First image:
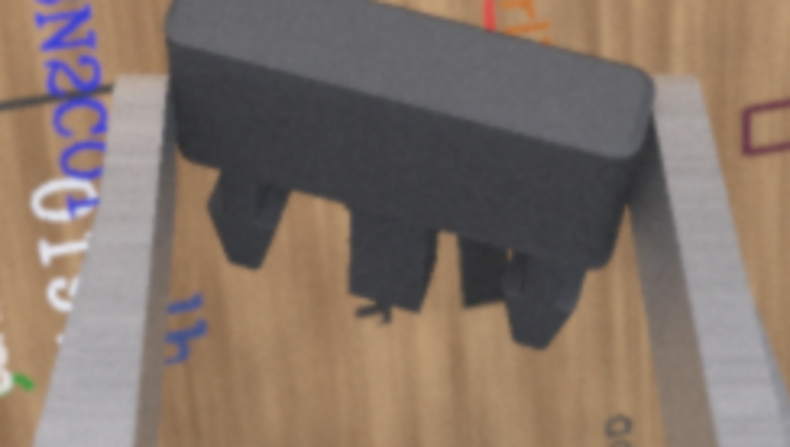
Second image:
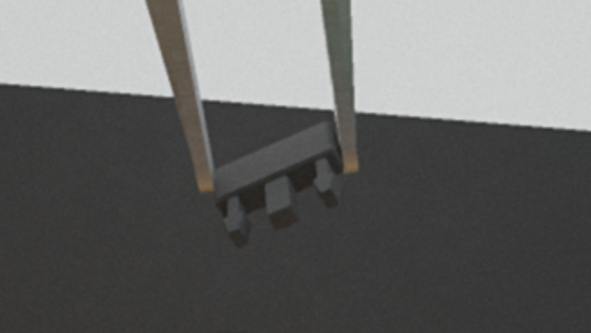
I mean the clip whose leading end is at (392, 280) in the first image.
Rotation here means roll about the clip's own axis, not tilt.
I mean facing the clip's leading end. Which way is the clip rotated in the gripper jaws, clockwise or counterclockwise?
Counterclockwise
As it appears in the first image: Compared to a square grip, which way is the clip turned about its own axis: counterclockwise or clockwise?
Clockwise
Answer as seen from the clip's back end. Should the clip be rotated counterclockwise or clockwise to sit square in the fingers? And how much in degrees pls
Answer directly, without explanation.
Counterclockwise, 17.5°
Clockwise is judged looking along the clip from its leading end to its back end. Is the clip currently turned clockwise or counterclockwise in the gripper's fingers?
Counterclockwise
